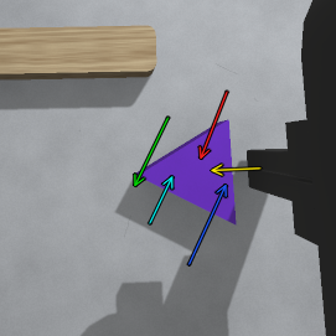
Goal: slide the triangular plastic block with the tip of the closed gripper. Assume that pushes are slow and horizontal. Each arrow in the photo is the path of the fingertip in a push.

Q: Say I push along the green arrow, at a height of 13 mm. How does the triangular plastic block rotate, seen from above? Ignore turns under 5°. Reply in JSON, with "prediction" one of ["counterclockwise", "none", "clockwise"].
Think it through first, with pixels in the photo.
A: The push goes from [168, 117] to [135, 185].
In the photo, it goes mostly down.
The center of mass is at [196, 171].
The push's line passes left of the center of mass.
Pushing down, left of the center of mass, turns it counterclockwise.
Answer: {"prediction": "counterclockwise"}
